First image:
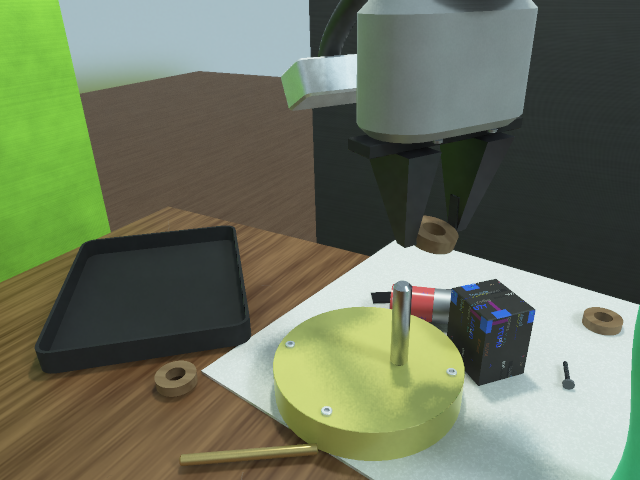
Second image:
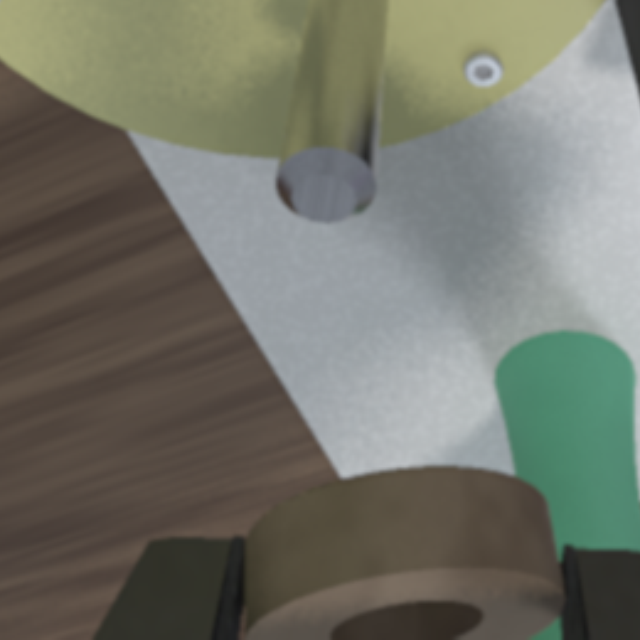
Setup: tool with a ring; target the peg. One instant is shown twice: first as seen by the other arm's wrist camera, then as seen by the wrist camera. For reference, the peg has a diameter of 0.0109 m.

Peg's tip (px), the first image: (403, 283)
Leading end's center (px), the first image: (429, 240)
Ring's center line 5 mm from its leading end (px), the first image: (432, 232)
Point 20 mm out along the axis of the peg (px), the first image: (404, 252)
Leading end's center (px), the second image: (398, 528)
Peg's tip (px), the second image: (324, 199)
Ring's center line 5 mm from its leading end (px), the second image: (404, 593)
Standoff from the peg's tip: 29 mm
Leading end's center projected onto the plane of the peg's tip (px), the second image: (406, 267)
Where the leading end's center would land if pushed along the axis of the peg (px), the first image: (426, 286)

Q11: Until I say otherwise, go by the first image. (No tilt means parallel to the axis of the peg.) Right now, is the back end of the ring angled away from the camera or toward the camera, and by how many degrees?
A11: Toward the camera, 5 degrees

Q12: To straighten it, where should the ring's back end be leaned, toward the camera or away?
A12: It should be leaned away from the camera.

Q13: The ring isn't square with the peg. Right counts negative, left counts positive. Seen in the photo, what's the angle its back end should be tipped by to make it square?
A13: 14°

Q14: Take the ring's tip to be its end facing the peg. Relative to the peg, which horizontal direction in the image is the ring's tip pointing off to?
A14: Left

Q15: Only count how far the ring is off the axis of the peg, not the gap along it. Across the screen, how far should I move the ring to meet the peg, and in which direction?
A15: 13 mm to the left

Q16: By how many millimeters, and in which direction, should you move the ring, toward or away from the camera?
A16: 1 mm away from the camera
